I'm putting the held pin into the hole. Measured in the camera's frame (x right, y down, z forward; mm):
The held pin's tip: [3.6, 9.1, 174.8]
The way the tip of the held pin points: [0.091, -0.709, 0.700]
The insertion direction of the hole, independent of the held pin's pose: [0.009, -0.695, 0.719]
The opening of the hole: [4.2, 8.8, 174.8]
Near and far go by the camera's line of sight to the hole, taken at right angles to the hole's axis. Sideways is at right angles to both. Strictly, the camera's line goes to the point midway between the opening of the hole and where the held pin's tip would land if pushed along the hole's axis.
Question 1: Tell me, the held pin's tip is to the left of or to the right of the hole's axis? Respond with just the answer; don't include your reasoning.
Left

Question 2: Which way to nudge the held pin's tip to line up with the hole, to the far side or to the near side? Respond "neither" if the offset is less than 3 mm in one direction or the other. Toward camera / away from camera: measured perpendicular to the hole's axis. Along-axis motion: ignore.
neither

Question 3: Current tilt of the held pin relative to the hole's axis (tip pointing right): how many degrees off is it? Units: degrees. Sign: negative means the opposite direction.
+4.7

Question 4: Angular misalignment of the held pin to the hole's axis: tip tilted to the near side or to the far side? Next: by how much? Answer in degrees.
Near side, 1.2 deg
